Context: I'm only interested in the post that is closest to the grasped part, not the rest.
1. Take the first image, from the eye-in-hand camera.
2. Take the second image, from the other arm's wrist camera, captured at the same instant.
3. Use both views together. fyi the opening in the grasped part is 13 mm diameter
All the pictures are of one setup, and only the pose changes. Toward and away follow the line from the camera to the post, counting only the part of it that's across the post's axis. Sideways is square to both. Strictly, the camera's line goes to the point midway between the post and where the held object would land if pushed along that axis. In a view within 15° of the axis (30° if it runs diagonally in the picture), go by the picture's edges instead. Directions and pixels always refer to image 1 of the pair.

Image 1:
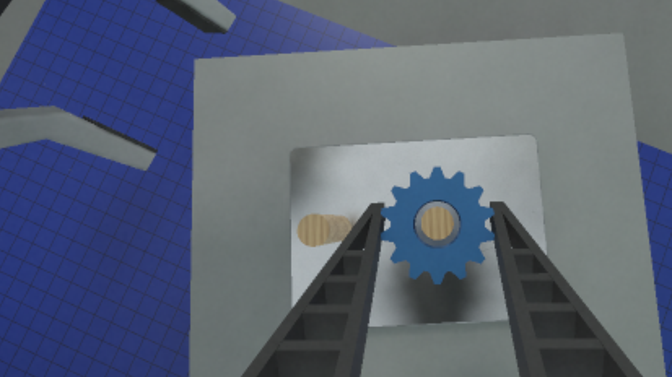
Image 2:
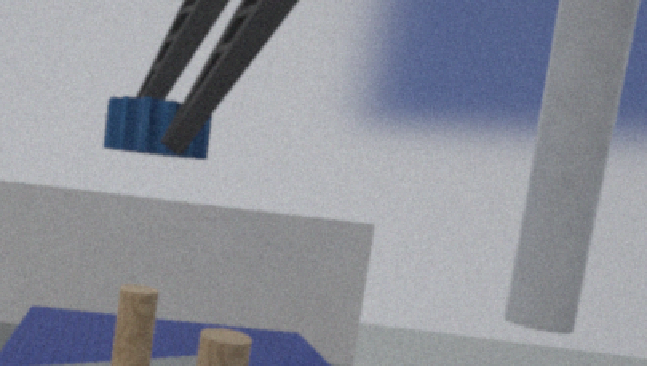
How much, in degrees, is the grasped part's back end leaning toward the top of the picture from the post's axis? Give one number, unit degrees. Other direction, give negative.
0.0

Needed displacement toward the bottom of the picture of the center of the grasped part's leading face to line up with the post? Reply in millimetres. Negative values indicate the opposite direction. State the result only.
0

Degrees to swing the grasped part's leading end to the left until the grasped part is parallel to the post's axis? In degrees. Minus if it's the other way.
0.0

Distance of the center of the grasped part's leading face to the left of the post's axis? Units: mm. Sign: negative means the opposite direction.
0

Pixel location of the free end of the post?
[437, 223]

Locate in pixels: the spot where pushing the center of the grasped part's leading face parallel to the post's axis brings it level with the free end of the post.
[437, 223]

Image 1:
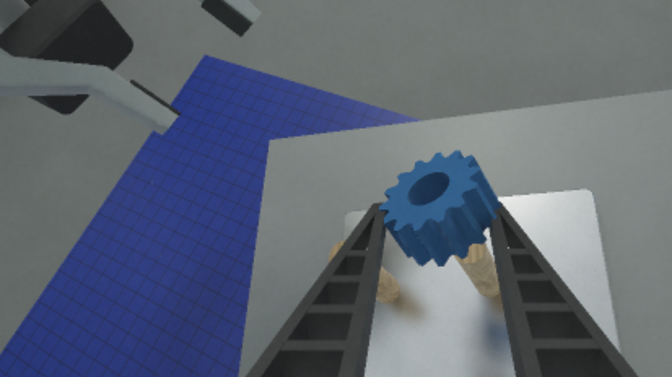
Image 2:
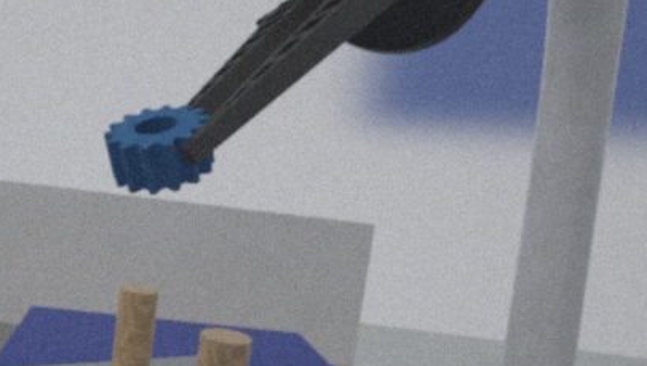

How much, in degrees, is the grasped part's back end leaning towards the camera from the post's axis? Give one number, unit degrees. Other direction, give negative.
-30.9

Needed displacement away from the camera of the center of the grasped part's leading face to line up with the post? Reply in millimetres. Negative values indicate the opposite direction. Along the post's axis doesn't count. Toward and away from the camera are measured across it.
4

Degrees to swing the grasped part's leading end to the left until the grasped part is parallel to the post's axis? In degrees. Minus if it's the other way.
1.6

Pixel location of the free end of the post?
[468, 246]

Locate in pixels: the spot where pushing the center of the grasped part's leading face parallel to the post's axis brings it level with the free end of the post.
[471, 258]

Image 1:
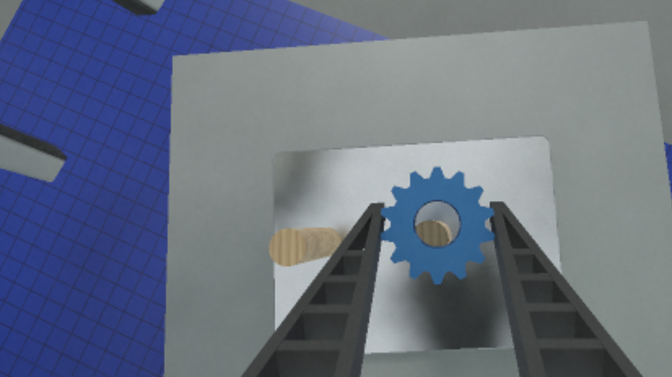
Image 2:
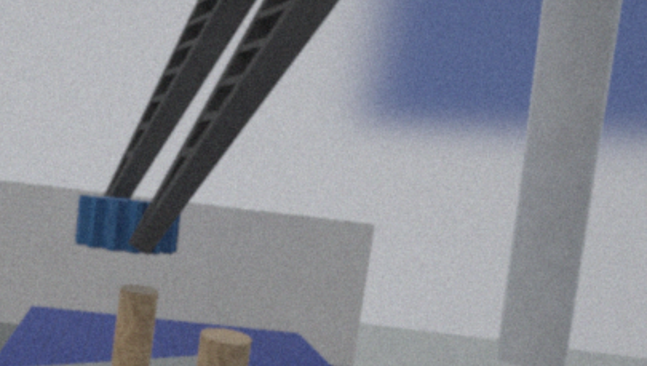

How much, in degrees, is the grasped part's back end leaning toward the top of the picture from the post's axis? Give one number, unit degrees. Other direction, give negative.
-0.3

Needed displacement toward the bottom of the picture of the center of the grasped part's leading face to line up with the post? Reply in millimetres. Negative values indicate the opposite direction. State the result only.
5

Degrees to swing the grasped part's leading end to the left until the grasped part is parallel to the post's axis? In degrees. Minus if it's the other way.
-2.3

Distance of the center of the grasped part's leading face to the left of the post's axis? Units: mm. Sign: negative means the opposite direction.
-3

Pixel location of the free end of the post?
[429, 239]

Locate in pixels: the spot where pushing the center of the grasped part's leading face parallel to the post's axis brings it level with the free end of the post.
[438, 223]
